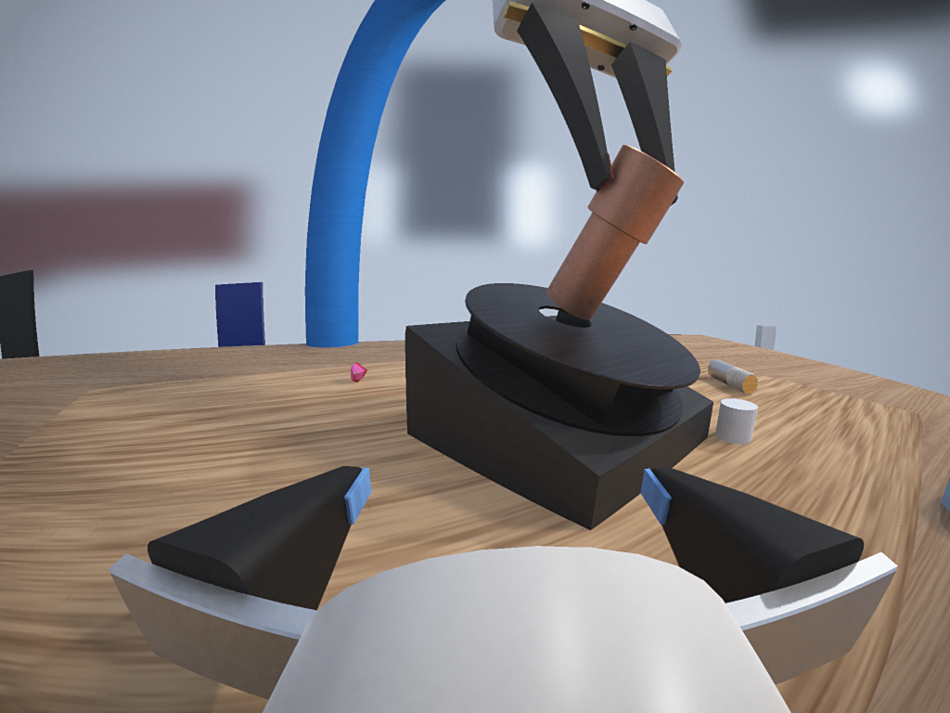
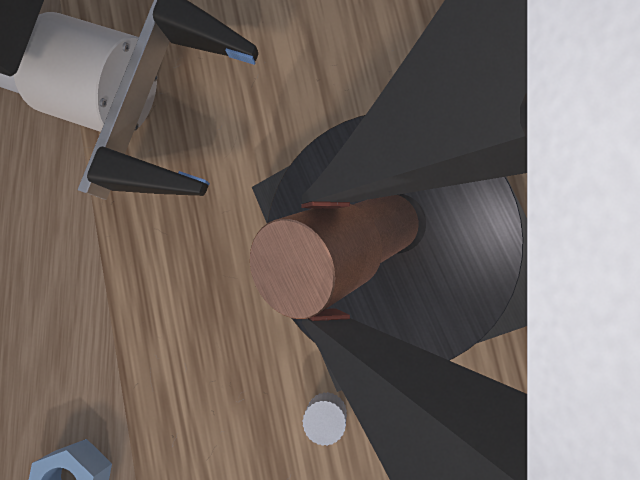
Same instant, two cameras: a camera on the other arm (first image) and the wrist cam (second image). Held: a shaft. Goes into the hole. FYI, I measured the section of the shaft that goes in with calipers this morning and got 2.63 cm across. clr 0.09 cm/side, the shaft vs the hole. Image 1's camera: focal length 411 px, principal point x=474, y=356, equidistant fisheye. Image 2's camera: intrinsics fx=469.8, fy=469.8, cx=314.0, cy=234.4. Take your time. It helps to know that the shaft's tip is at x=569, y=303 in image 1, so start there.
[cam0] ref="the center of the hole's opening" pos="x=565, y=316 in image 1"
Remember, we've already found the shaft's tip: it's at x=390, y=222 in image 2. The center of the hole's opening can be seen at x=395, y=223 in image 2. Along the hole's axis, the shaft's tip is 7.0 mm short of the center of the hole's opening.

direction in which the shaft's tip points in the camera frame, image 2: [0.53, -0.21, 0.82]
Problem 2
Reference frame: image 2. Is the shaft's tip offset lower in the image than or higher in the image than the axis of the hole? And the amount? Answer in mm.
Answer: higher, 0.5 mm
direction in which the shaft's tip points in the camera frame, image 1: [-0.42, 0.76, 0.49]
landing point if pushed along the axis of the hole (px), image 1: x=565, y=316
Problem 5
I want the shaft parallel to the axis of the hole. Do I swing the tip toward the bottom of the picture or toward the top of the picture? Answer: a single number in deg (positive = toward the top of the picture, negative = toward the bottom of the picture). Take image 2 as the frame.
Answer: -10.9
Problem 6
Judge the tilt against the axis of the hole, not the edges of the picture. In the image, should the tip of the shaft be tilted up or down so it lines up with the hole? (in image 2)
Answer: down
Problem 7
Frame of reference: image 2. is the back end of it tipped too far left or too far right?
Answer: left
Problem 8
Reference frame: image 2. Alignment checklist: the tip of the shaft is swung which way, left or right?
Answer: right
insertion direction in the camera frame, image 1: [-0.21, 0.89, 0.40]
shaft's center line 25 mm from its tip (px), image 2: x=366, y=233
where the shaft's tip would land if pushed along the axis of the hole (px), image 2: x=393, y=222
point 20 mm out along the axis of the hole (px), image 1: x=576, y=278
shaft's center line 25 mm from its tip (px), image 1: x=595, y=261
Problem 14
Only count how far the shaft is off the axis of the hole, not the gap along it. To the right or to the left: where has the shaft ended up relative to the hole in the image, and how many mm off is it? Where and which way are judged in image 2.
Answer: To the left, 0.9 mm
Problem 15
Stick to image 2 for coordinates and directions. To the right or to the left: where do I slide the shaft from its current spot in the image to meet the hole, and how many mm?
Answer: To the right, 0.9 mm
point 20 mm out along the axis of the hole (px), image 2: x=385, y=223
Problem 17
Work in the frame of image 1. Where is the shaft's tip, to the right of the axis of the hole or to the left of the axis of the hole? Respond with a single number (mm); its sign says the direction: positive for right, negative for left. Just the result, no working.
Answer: 0.0
